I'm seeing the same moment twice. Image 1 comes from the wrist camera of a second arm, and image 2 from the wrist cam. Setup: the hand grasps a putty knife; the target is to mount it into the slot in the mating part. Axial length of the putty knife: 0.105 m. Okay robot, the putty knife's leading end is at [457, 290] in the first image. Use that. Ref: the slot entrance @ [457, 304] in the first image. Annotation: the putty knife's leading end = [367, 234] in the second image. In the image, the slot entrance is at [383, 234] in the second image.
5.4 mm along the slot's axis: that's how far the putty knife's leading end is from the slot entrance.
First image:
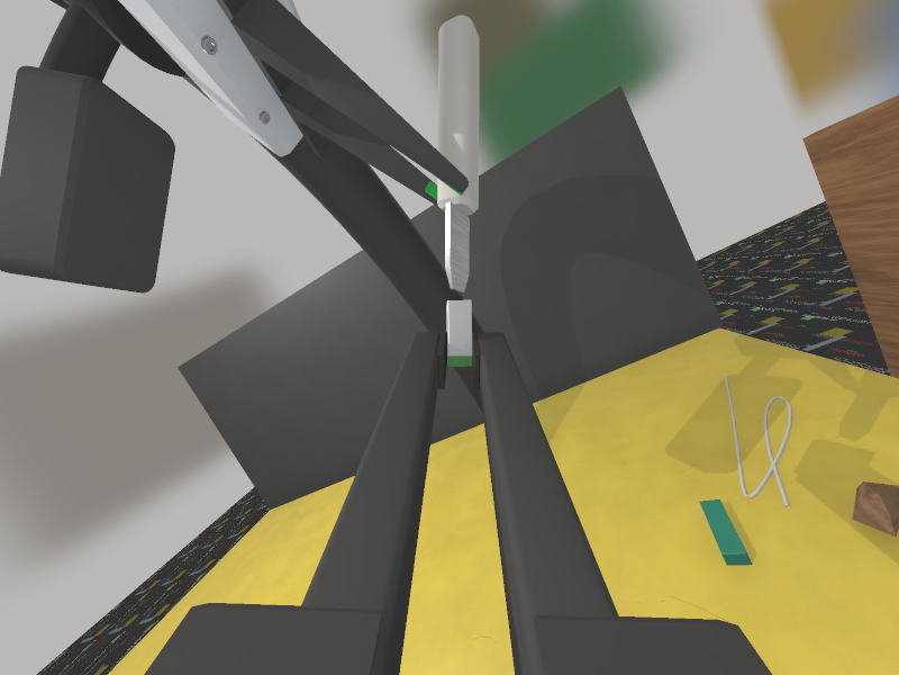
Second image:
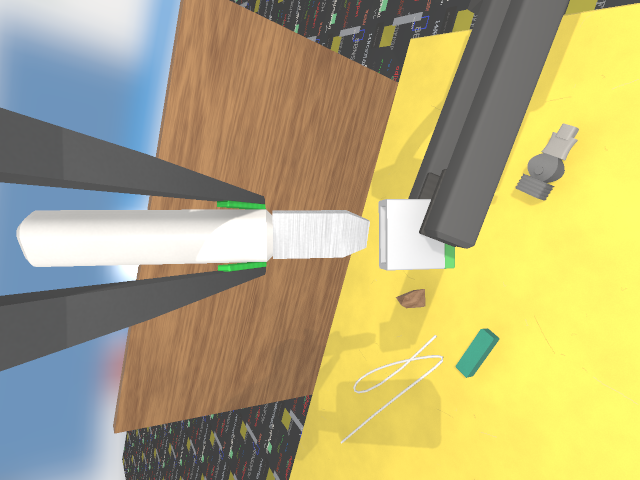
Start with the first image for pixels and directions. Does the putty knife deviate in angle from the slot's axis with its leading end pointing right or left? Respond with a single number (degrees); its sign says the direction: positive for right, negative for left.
-1

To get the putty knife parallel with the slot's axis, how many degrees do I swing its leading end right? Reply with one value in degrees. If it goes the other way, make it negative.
1

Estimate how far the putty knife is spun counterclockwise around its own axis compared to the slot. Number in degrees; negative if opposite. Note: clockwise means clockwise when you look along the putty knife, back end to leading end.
-30

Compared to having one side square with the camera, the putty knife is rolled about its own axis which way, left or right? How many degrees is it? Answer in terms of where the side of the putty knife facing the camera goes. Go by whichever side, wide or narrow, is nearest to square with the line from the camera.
27° left

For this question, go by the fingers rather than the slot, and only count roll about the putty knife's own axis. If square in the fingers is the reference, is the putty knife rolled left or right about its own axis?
Left

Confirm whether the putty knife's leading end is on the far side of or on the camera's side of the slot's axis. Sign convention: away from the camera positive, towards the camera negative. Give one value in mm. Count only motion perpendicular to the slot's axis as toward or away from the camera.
-0.3
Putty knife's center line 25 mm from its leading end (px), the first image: [457, 228]
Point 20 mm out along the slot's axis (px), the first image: [456, 254]
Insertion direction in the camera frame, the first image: [0.02, 1.00, -0.02]
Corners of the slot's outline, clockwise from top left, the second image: [380, 206], [384, 206], [385, 263], [381, 262]
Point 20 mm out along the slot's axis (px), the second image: [325, 235]
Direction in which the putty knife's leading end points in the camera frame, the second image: [0.99, -0.01, 0.13]
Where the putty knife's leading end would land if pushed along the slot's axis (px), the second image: [382, 233]
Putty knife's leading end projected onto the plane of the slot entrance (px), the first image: [457, 304]
